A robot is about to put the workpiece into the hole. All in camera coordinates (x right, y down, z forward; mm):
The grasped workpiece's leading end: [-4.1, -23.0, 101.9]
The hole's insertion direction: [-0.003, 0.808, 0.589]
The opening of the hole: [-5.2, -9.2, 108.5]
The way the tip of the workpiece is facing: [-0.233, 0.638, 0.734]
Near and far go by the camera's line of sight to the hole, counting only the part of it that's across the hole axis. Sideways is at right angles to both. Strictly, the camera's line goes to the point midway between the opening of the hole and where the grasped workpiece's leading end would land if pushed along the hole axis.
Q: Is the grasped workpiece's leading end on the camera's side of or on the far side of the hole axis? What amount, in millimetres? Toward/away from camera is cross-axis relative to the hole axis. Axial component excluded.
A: 2.7 mm to the far side
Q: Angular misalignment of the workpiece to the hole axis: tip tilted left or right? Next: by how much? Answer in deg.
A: 13 deg left
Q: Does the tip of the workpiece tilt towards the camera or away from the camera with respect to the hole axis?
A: Away
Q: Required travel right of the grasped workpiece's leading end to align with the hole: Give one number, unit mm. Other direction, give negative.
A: -1.1
